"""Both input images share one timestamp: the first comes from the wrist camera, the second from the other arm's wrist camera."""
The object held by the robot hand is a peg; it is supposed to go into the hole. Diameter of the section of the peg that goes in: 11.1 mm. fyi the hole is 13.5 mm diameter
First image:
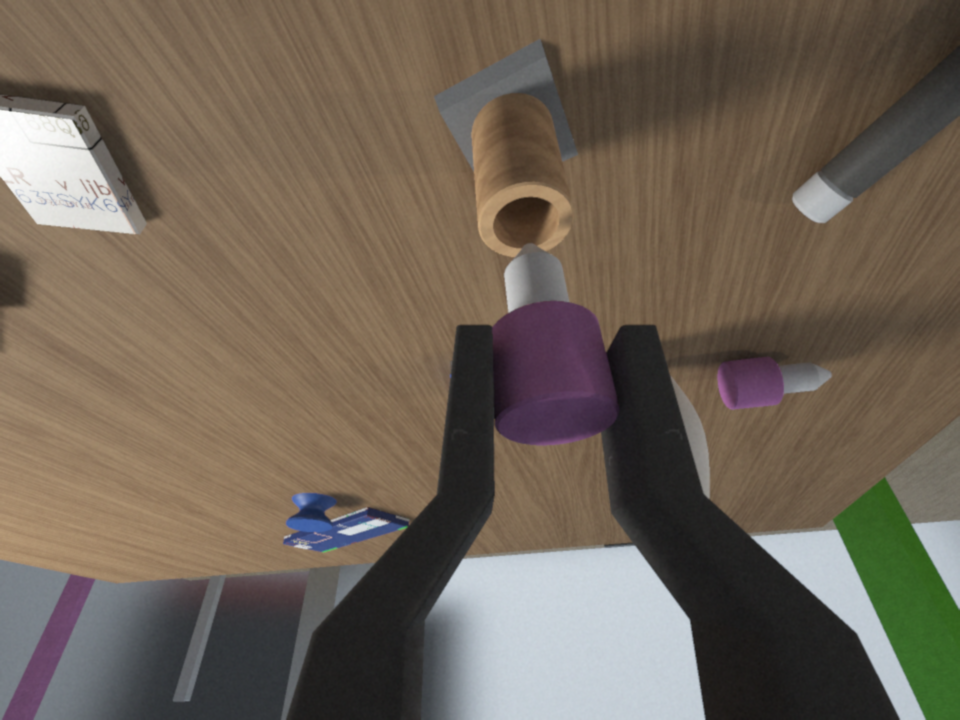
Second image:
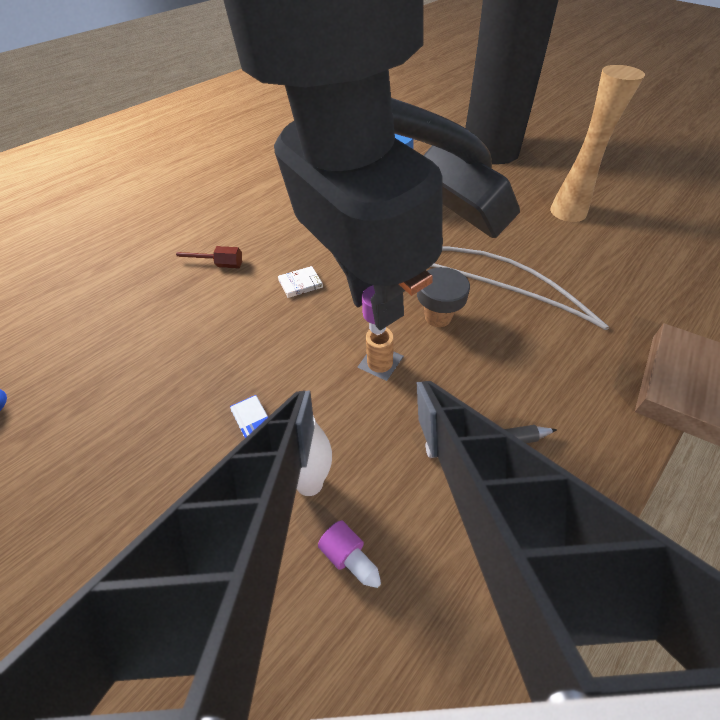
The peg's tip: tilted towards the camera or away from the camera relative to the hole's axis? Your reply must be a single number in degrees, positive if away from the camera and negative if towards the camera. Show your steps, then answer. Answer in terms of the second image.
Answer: Tip at (377, 333)
10 mm back along its center line: (377, 324)
If it were straight, that would be at (377, 324)
The difference has a component of 0.0 px towards the camera
At about 1.15 px/mm, that's 0.0 / 1.15 = 0.0 mm
Its tail end leans asin(0.0 / 10) = 0° that way
Answer: 0
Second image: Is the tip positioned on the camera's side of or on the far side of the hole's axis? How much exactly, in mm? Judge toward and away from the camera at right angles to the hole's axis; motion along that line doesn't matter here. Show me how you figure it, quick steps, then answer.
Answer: The second image: tip at (377, 333), hole at (379, 336)
The first image: tip at (529, 248), hole at (526, 224)
Let g be the gap along the axis, d the offset away from the second image's camera, and s the offset to the right in the second image
s ≈ -1.3 mm
In the second image it looks 2.1 mm out along the axis: 0.62 g + 0.79 d = 2.1
In the first image it looks 4.7 mm out along the axis: 0.68 g - 0.53 d - 0.51 s = 4.7
Solving: g = 5.0 mm, d = -1.2 mm
Answer: 1.2 mm to the camera's side
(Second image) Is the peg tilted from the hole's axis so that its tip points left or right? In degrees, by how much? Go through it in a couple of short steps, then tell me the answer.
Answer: Tip at (377, 333)
10 mm back along its center line: (377, 324)
If it were straight, that would be at (377, 324)
The difference has a component of 0.1 px right
At about 1.49 px/mm, that's 0.1 / 1.49 = 0.1 mm
Its tail end leans asin(0.1 / 10) = 1° that way, so its tip points left
Answer: 1 degree left
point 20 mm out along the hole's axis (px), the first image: (537, 301)
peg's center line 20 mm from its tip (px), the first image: (542, 329)
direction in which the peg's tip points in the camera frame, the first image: [-0.06, -0.85, 0.53]
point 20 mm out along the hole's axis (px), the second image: (379, 318)
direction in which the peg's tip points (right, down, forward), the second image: [0.04, 0.58, 0.82]
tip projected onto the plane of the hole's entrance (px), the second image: (377, 338)
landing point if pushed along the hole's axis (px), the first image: (526, 231)
